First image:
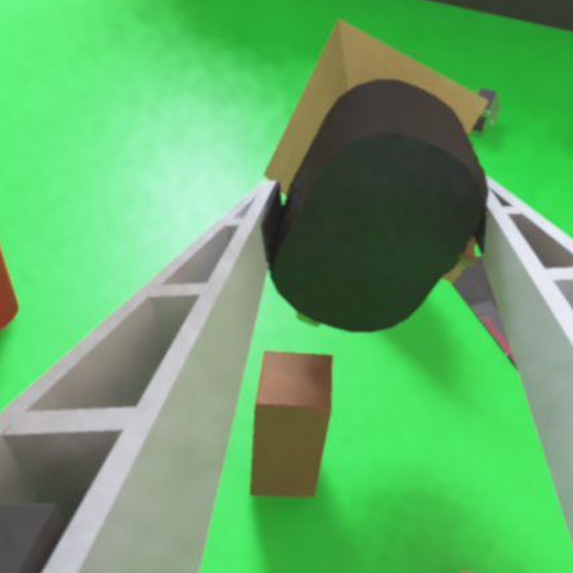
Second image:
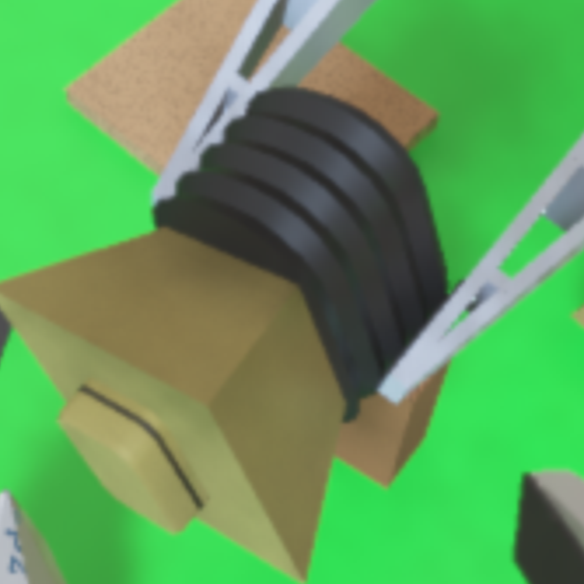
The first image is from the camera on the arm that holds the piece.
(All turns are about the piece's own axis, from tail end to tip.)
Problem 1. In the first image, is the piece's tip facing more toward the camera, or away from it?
away
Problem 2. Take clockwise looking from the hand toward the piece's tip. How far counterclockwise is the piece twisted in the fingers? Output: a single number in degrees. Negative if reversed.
-30
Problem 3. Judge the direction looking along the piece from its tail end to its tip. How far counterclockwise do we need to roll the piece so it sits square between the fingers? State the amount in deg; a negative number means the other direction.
30
